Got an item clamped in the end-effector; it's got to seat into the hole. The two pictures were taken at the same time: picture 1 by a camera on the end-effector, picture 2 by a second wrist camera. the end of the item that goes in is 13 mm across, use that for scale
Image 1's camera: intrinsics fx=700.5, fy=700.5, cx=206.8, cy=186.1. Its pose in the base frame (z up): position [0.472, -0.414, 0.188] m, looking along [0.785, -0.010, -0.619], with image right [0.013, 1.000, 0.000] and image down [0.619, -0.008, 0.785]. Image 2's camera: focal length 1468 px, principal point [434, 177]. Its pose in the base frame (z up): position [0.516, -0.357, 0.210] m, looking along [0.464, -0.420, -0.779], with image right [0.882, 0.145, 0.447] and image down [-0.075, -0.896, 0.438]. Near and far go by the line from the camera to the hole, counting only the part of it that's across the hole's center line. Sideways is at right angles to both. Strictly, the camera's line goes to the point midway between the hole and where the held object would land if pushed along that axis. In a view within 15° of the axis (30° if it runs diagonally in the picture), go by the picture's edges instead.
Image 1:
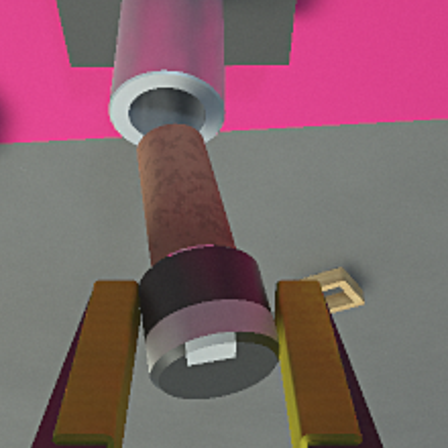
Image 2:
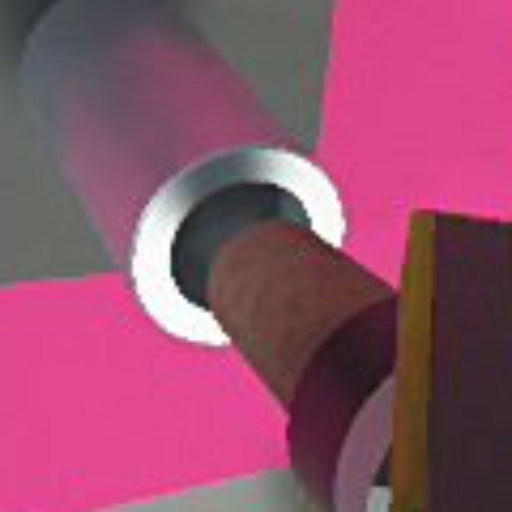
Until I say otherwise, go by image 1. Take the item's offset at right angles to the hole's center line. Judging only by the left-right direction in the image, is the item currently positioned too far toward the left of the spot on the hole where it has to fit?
No

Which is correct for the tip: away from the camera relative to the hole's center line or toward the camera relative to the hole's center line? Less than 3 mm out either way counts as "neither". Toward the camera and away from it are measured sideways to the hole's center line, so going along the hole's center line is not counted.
neither

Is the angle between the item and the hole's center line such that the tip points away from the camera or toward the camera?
Away

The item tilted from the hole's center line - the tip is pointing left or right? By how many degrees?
Left, 10 degrees

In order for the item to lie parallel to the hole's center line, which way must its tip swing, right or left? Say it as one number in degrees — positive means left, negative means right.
-10

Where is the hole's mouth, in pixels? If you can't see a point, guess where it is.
[167, 115]

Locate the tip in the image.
[170, 148]

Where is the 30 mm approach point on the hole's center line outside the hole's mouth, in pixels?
[160, 256]

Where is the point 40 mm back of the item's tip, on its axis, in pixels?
[215, 358]

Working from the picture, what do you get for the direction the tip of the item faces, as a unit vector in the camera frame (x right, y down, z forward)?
[-0.18, -0.75, 0.63]

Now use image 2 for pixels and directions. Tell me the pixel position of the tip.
[271, 283]

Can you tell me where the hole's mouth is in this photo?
[242, 248]

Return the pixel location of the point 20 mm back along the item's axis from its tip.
[363, 370]

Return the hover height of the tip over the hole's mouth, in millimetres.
8.1 mm

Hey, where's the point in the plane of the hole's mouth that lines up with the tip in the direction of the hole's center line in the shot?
[239, 240]

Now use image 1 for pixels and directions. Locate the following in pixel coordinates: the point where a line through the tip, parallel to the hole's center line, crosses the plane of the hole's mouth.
[172, 114]
